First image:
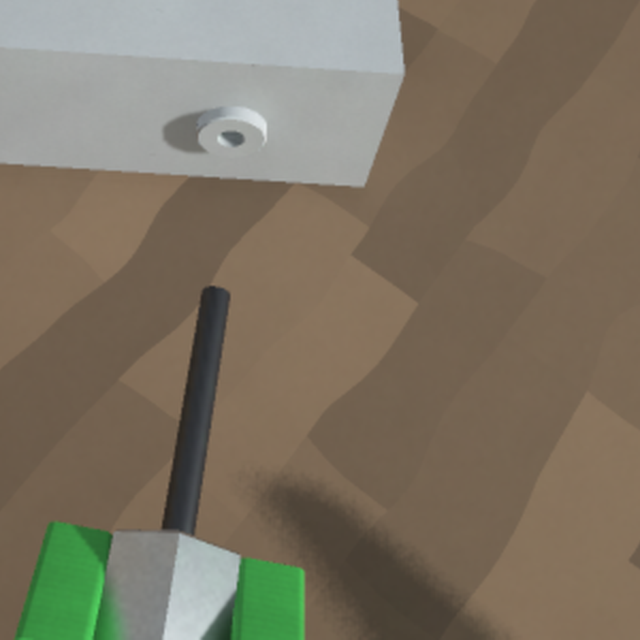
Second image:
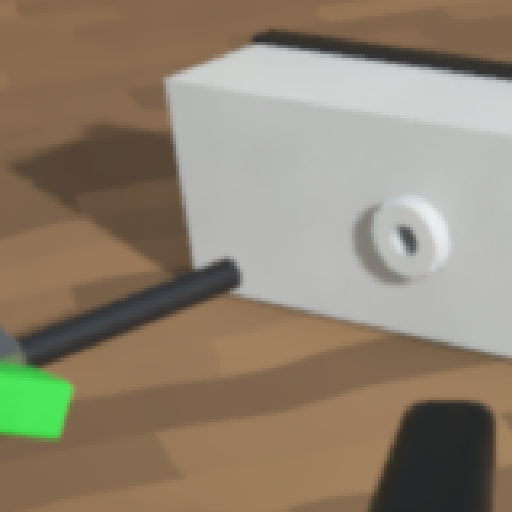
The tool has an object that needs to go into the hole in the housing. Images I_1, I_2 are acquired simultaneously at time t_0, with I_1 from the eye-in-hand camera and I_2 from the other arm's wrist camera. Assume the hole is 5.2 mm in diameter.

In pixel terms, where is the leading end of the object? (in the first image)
[216, 293]
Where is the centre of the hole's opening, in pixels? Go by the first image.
[231, 139]
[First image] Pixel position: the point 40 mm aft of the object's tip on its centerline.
[174, 550]
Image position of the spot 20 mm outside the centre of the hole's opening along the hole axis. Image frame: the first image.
[228, 232]
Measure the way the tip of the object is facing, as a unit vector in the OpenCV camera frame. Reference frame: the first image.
[0.16, -0.79, 0.60]
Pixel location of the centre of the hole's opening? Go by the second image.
[404, 240]
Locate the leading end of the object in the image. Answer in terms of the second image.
[230, 273]
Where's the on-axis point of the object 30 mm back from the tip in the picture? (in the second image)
[54, 342]
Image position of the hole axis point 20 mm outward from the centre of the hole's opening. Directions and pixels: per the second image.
[321, 285]
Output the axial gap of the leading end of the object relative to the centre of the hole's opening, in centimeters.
3.57 cm
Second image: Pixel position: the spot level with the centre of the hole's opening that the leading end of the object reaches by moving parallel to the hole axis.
[388, 193]
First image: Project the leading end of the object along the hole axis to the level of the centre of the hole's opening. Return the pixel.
[222, 114]
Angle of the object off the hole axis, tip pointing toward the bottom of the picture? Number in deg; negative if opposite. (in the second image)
5
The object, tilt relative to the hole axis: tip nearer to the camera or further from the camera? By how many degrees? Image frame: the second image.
Nearer, 5°
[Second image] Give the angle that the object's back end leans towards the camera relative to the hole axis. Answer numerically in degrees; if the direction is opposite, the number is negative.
-5
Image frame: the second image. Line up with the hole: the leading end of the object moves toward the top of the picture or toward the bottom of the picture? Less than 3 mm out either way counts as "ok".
Down
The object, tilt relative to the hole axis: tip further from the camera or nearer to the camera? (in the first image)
Further
